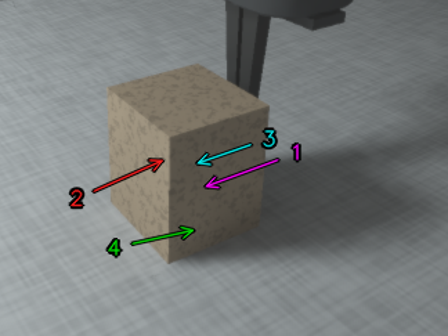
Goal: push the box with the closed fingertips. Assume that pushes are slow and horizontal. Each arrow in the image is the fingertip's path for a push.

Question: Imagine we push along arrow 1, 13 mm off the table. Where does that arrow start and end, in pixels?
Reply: From (277, 160) to (206, 186)

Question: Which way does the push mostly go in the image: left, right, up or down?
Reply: left

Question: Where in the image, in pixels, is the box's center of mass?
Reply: (183, 157)

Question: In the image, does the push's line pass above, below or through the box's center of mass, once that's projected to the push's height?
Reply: Through it

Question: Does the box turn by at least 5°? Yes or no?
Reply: No
